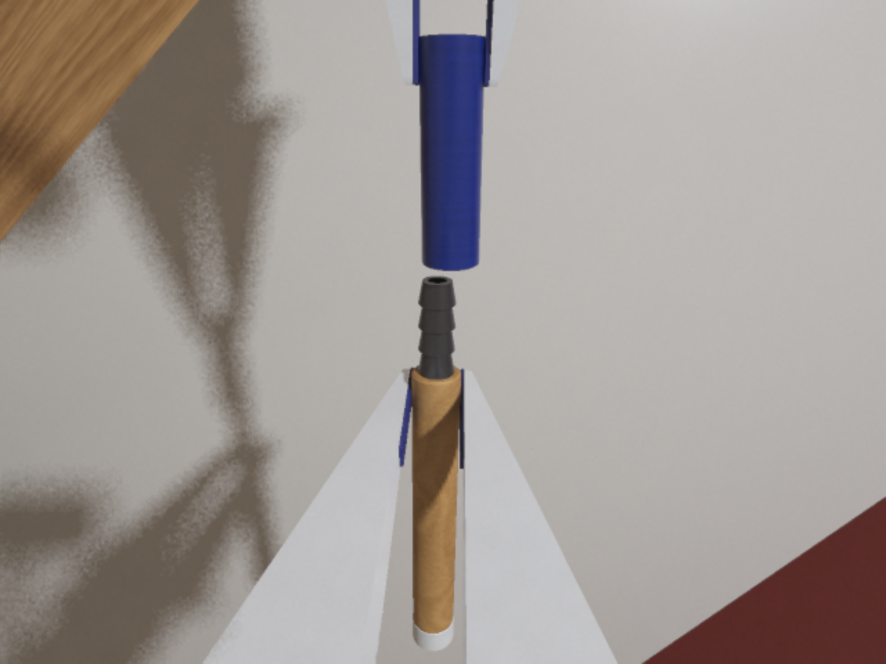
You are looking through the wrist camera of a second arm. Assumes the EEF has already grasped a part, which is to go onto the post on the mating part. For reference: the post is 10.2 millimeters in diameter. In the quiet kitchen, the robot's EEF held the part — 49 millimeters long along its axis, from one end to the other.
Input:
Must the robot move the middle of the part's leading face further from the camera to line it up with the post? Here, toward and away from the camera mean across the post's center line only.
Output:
Yes
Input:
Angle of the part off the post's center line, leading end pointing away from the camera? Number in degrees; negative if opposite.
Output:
1
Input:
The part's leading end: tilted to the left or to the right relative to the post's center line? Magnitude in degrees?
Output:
Right, 1 degree
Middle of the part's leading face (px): (450, 262)
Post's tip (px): (437, 280)
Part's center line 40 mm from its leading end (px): (451, 85)
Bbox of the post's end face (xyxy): [422, 275, 452, 285]
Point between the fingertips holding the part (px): (451, 85)
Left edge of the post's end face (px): (422, 280)
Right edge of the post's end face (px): (452, 280)
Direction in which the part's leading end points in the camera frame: [0.00, 0.92, 0.39]
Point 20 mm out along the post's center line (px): (438, 202)
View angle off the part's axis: 73 degrees
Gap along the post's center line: 6.6 mm
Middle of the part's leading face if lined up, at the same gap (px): (437, 255)
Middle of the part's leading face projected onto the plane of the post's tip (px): (449, 288)
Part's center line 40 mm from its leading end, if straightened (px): (454, 85)
